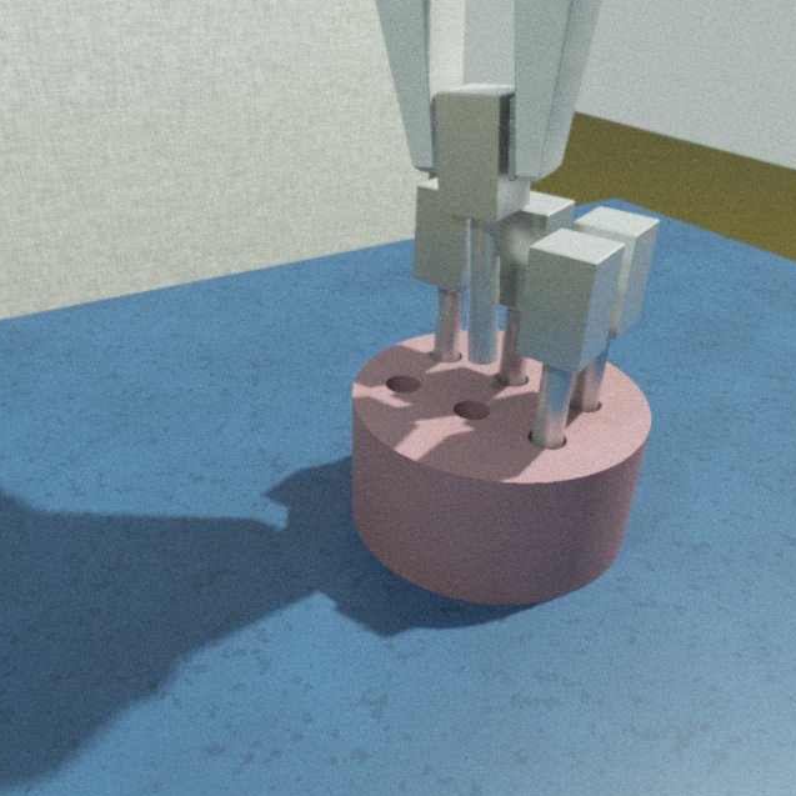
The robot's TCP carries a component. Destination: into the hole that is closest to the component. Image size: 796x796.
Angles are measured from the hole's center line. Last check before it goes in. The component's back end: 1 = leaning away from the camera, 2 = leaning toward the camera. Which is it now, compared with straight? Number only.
1

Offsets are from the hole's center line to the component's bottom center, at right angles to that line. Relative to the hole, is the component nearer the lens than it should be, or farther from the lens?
Farther

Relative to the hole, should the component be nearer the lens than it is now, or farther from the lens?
Nearer

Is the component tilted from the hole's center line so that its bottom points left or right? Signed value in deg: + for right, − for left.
4.6
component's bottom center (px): (482, 358)
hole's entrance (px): (471, 410)
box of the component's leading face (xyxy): [467, 352, 497, 364]
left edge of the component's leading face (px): (467, 358)
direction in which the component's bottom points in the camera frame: [0.03, 0.87, 0.50]
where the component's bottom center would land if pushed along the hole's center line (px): (478, 402)
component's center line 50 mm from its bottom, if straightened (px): (498, 196)
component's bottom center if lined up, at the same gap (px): (476, 365)
